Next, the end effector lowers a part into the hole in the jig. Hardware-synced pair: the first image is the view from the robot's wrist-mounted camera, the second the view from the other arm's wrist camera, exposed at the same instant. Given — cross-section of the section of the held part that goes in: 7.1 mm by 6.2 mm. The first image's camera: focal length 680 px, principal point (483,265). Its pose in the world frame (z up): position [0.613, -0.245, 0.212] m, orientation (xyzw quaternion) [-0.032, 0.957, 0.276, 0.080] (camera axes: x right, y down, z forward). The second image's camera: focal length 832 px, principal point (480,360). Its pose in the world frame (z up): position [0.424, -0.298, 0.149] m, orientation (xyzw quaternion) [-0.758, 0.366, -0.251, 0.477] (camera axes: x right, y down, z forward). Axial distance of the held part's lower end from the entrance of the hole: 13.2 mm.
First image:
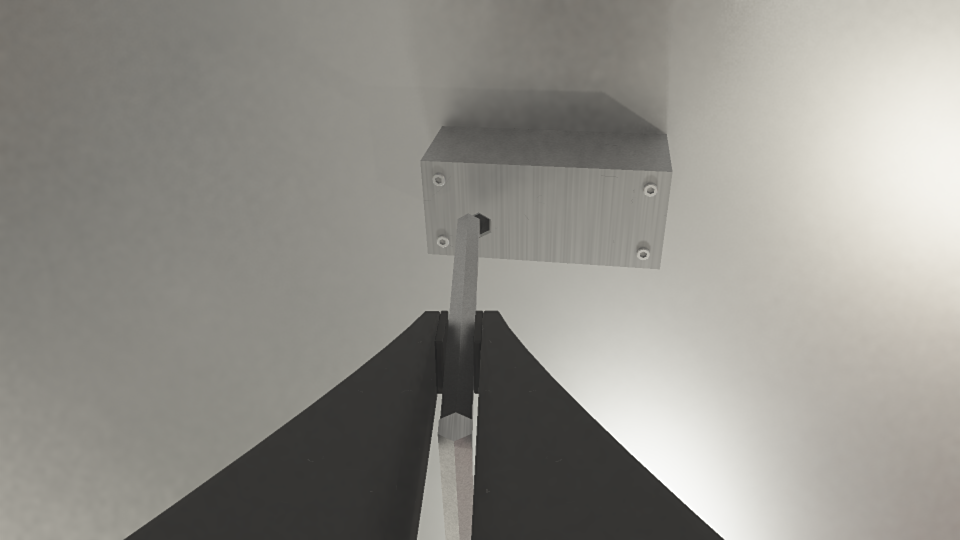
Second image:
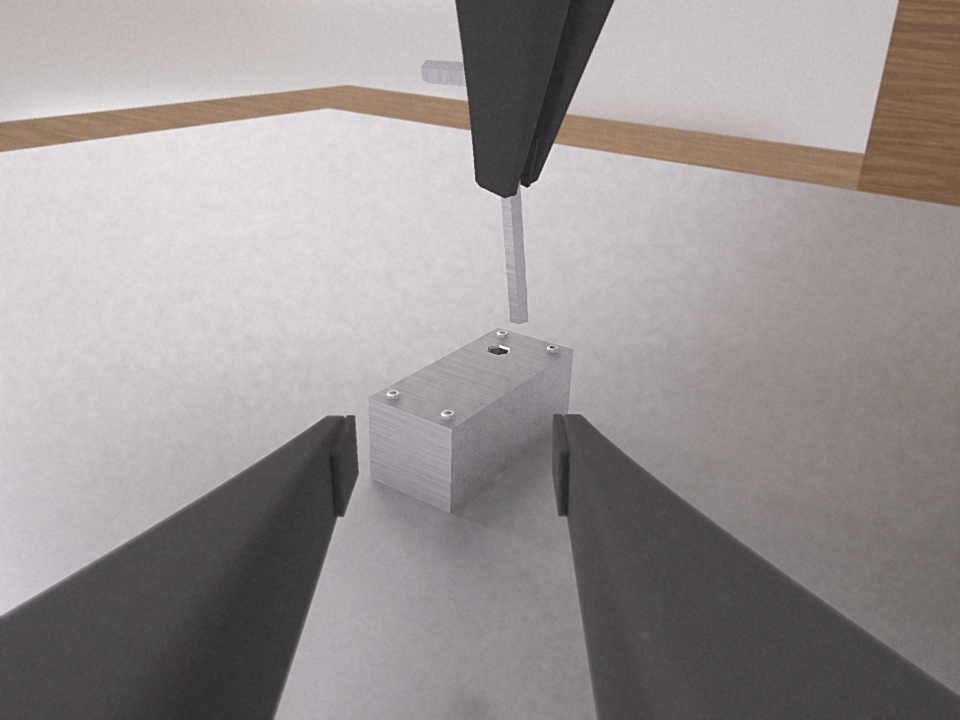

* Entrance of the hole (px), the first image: (478,225)
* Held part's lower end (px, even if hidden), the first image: (468,223)
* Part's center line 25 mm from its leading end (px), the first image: (465,272)
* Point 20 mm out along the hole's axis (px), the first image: (466,258)
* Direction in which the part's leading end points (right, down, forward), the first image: [0.01, -0.55, 0.83]
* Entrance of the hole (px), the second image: (498,349)
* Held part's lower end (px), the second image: (519,320)
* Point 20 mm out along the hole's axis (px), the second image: (501,296)
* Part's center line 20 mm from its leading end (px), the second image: (516,267)
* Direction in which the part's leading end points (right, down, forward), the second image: [0.08, 0.85, 0.51]
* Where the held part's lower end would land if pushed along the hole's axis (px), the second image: (517,355)
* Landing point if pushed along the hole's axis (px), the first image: (476,203)
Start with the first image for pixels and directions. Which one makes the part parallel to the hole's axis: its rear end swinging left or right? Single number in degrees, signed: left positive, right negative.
+9
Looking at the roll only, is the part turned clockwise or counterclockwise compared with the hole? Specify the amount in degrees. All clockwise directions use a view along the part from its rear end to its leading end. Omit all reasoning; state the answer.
1° clockwise
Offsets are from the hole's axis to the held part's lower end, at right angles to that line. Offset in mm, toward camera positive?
7 mm
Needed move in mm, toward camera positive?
-7 mm
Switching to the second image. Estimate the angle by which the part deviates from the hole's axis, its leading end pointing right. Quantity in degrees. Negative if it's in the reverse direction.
+6
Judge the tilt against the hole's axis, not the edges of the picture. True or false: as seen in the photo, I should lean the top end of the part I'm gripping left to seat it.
False
